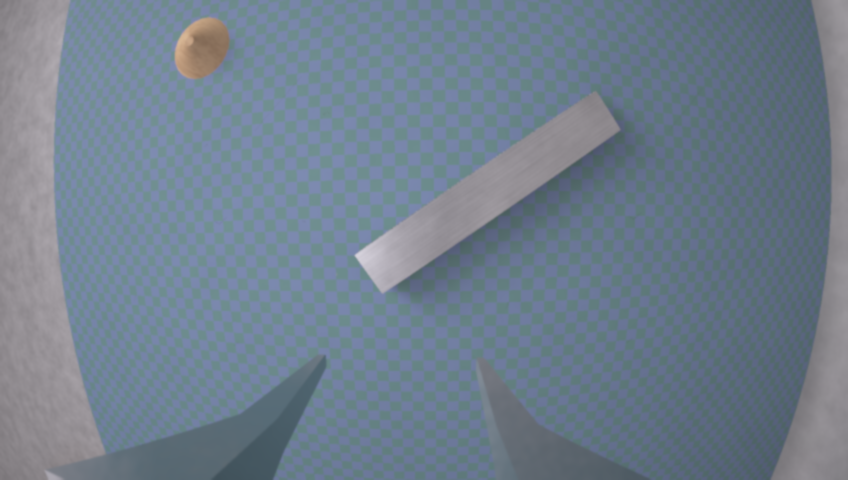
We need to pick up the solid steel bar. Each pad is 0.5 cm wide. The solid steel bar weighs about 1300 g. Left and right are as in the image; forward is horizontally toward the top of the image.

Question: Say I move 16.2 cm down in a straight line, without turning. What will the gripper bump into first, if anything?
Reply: Nothing
